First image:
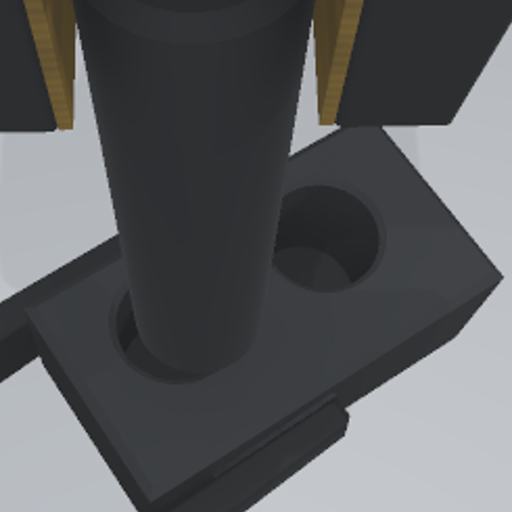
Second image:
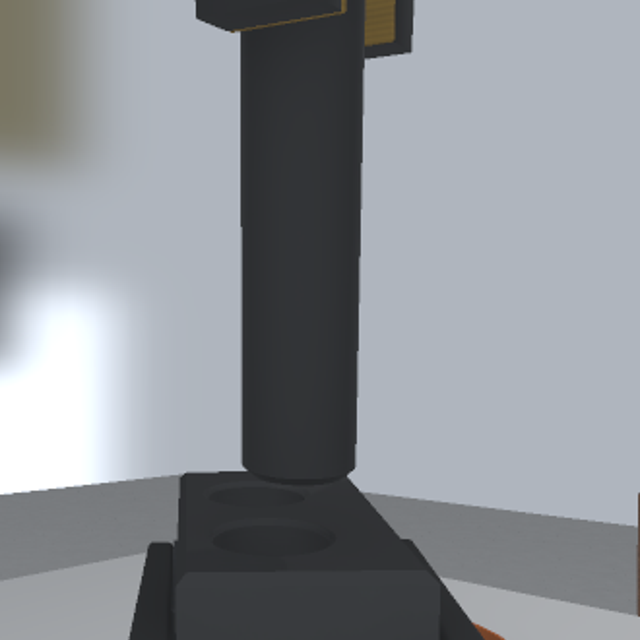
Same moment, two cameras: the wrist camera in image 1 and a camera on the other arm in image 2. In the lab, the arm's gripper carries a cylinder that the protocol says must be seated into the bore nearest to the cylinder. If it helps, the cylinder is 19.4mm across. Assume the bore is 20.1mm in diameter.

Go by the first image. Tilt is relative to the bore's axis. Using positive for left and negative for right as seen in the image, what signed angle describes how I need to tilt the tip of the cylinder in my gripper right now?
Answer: 2°

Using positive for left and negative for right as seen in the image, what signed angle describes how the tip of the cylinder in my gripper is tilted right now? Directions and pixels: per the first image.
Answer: -2°

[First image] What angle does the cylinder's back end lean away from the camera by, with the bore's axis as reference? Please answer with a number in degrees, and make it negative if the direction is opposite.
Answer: -2

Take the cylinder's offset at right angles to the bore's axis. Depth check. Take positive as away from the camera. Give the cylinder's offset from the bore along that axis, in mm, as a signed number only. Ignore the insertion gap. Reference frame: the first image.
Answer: -3

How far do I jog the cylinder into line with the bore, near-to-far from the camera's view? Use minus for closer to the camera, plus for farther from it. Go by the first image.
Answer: +3 mm
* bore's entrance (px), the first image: (175, 320)
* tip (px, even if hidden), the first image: (198, 315)
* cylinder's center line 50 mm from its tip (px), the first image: (196, 142)
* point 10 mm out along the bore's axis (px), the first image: (176, 296)
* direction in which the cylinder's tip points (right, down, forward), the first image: [0.01, 0.28, 0.96]
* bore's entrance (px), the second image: (270, 535)
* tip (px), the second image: (298, 471)
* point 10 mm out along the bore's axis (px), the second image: (270, 478)
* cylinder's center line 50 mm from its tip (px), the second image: (300, 173)
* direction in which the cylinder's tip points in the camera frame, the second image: [0.01, 0.99, 0.16]
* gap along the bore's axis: 11 mm
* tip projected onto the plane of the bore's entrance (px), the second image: (298, 533)
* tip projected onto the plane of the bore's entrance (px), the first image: (196, 341)
